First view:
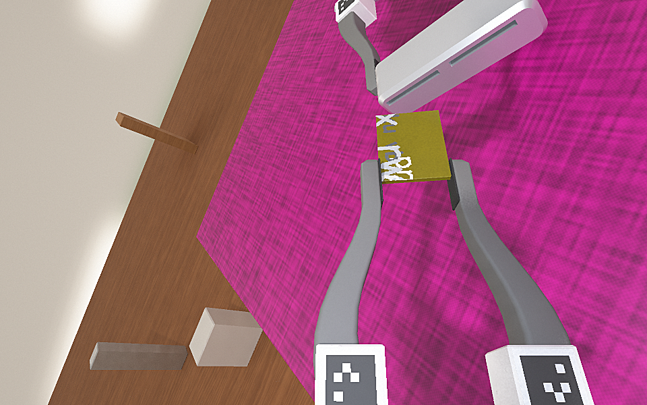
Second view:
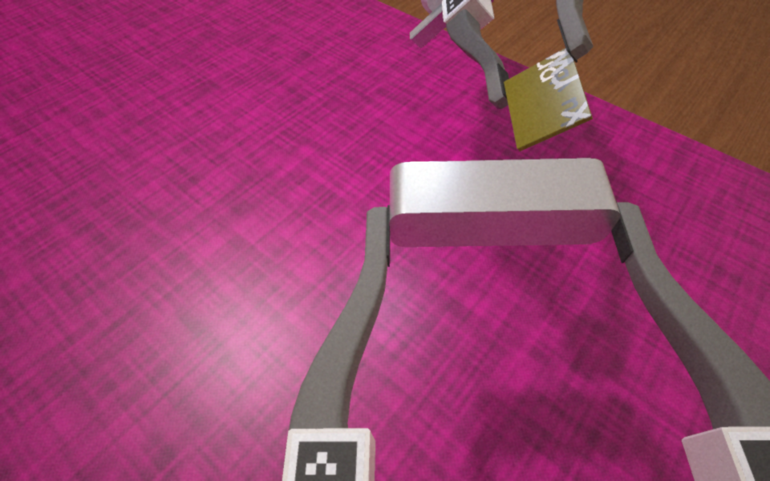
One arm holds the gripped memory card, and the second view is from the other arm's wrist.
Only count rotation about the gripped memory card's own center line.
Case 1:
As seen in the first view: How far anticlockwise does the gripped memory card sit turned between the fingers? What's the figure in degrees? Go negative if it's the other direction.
8
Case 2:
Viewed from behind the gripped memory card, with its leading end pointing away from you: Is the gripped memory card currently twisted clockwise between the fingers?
no
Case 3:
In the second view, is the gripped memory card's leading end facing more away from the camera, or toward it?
toward
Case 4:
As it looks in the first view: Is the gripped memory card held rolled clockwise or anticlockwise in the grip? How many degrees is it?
anticlockwise, 8°
